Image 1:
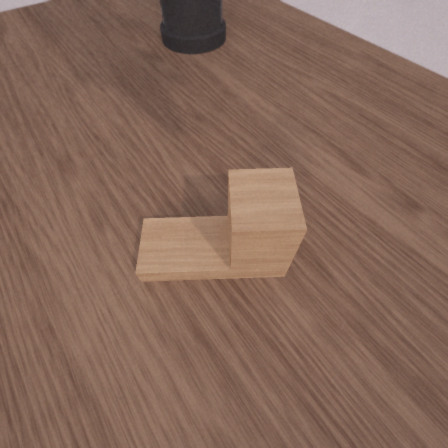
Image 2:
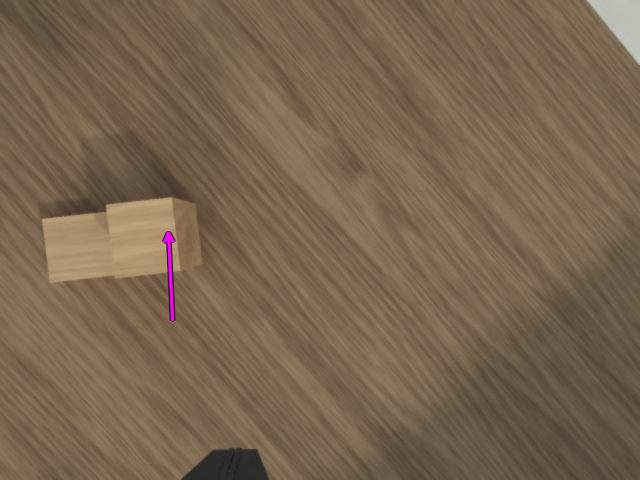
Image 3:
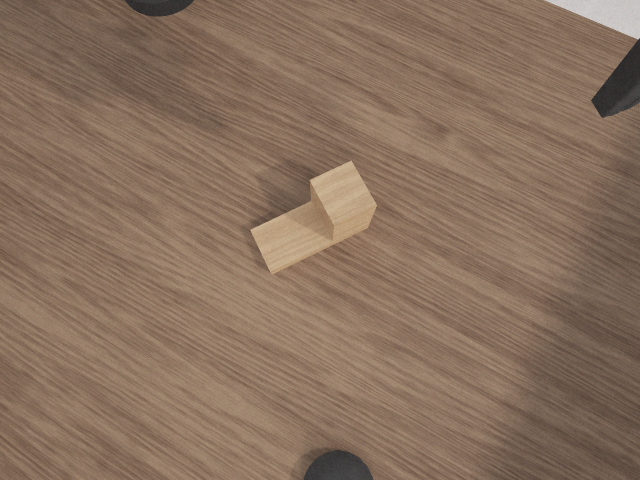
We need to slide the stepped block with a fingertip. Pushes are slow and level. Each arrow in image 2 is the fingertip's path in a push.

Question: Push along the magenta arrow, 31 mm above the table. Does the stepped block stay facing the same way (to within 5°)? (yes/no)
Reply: no
